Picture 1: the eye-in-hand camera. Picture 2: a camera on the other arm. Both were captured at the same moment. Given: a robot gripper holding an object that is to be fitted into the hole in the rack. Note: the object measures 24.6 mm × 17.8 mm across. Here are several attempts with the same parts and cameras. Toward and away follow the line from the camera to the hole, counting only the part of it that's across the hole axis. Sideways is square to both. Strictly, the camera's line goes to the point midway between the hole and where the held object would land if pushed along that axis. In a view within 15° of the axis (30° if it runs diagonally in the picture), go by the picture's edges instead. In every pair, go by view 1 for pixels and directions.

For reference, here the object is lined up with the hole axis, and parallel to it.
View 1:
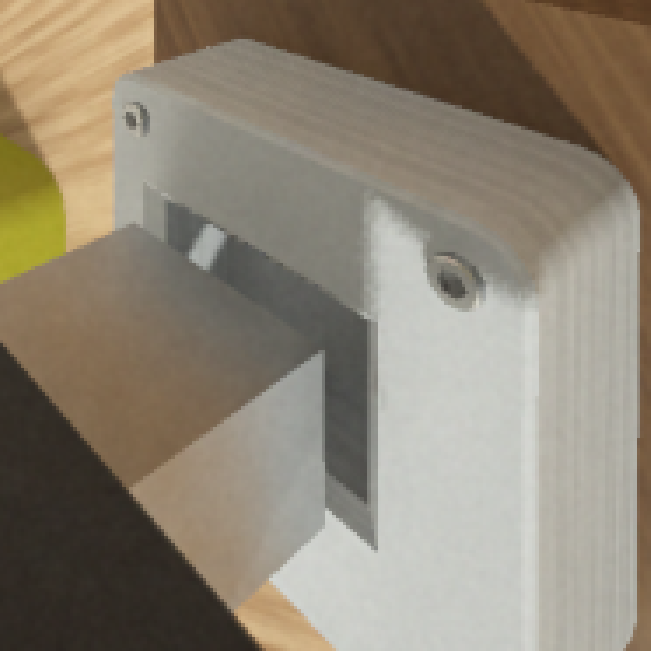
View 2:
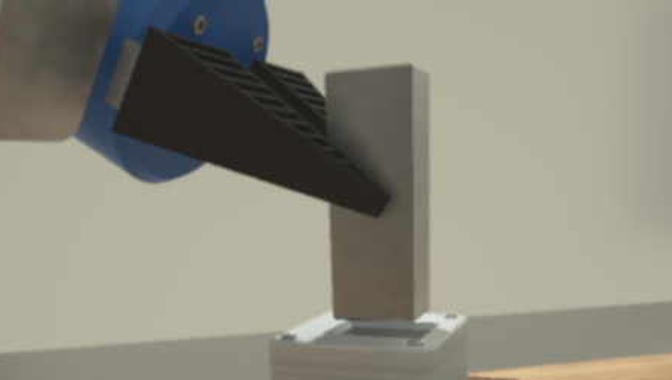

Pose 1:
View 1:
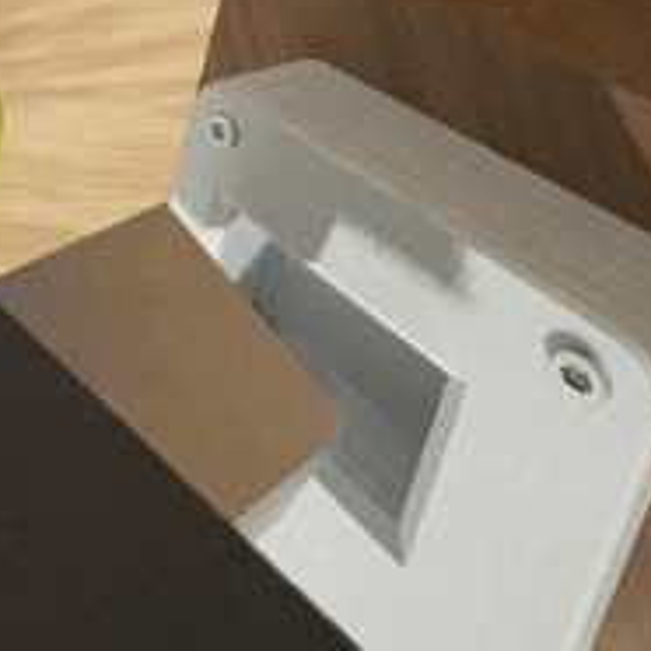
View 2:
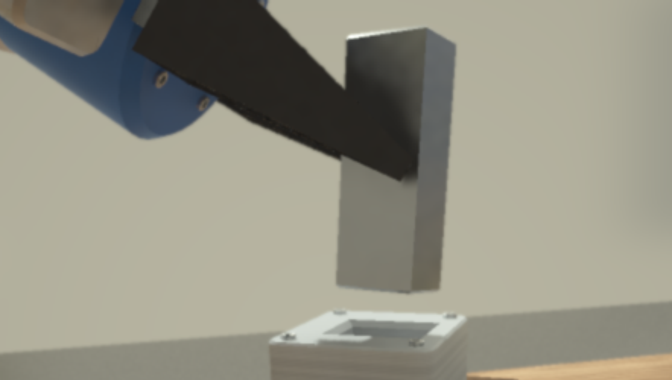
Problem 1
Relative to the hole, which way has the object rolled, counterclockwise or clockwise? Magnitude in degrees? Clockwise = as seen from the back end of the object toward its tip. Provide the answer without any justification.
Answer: Clockwise, 12.8°
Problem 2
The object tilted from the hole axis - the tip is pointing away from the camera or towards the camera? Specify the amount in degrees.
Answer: Towards, 6.3°

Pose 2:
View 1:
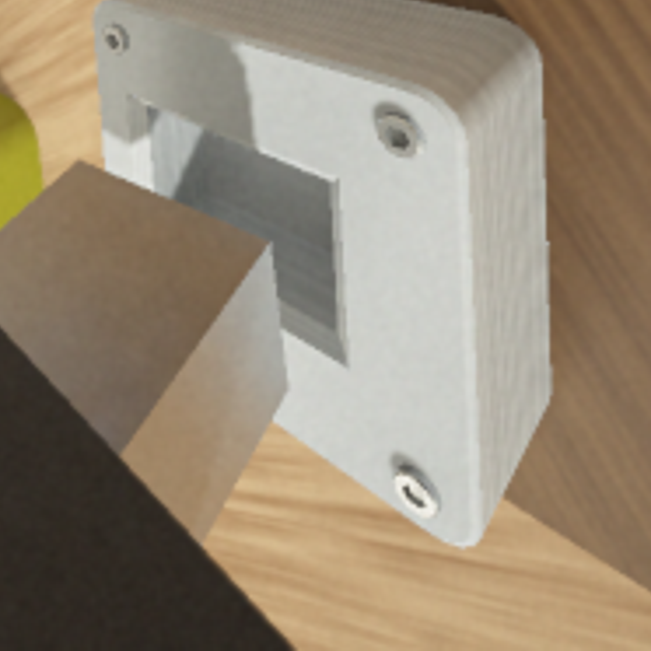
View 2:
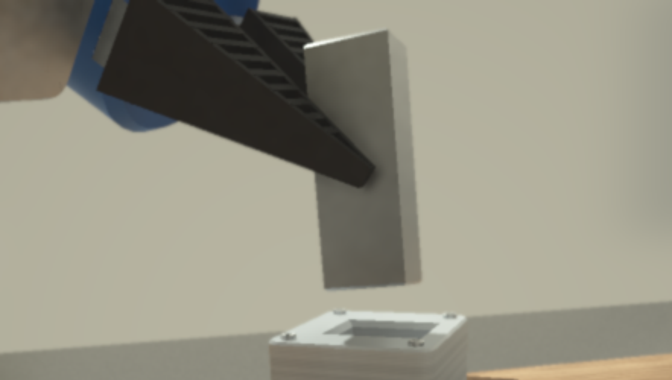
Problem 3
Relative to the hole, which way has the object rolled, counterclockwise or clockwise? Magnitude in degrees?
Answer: Counterclockwise, 0.2°
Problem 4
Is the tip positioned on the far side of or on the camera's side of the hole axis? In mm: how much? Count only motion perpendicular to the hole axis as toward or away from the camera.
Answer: Camera's side, 2.3 mm

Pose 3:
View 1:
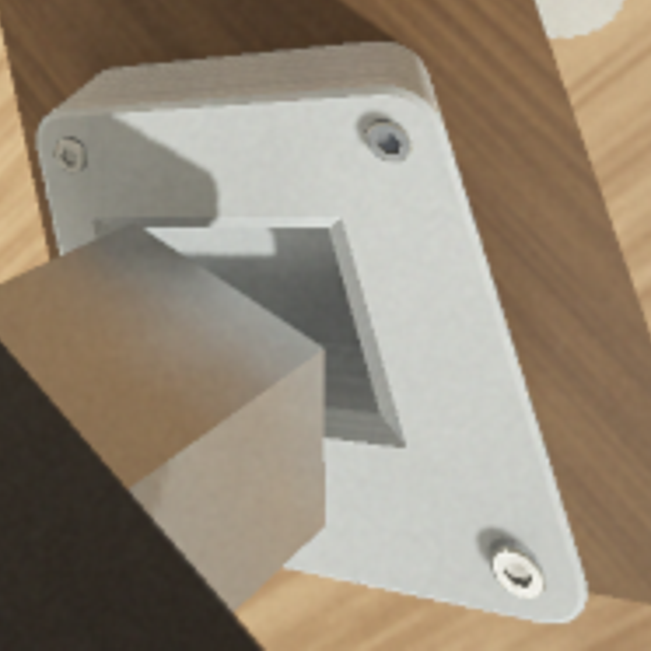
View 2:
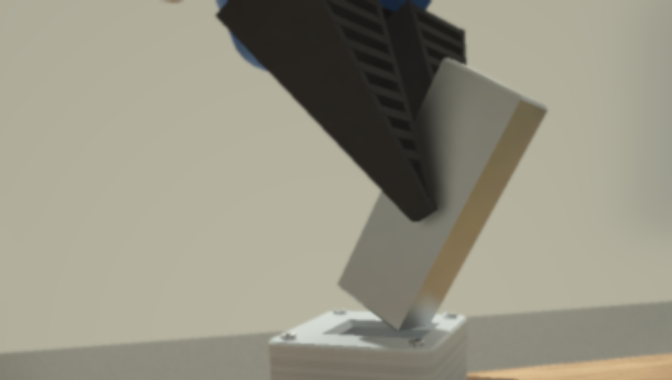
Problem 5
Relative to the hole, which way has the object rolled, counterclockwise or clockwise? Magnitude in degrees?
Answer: Clockwise, 16.7°
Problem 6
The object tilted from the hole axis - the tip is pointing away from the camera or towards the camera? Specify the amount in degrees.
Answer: Towards, 12.8°
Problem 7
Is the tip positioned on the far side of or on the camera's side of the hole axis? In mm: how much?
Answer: Far side, 0.1 mm

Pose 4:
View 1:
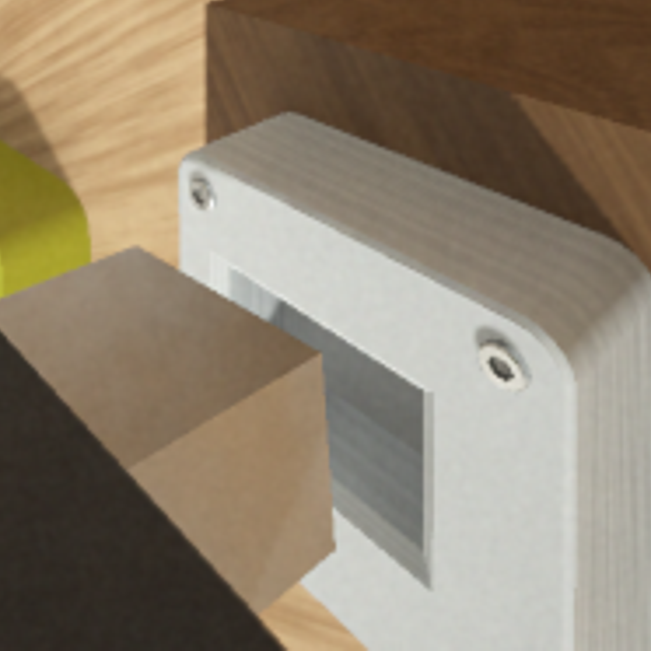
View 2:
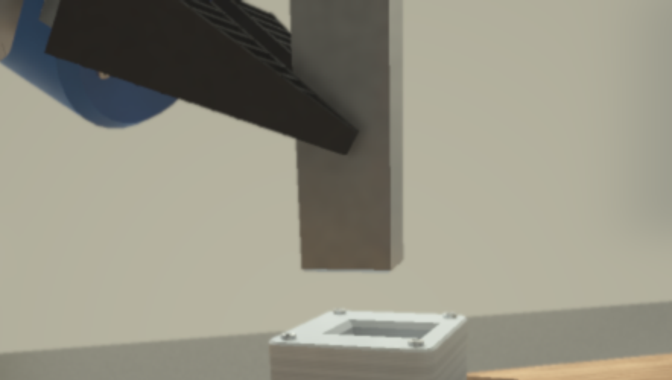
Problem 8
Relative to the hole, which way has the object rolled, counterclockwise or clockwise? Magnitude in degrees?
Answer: Counterclockwise, 6.0°
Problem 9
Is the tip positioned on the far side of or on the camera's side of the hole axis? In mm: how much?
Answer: Camera's side, 13.8 mm

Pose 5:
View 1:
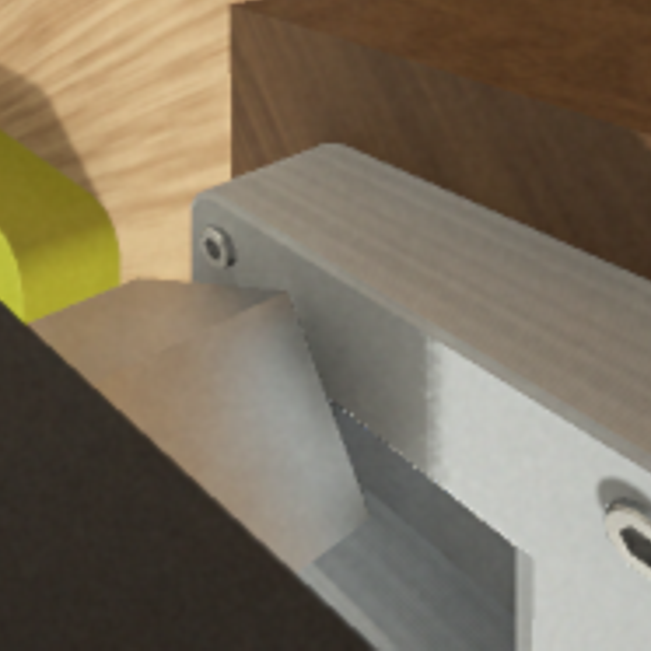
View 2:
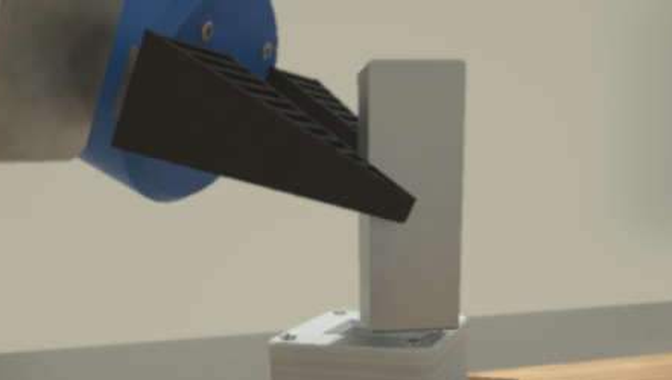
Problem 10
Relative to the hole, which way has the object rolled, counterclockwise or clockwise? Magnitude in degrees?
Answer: Counterclockwise, 28.5°
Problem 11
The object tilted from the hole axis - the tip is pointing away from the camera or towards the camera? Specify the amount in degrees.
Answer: Towards, 0.6°
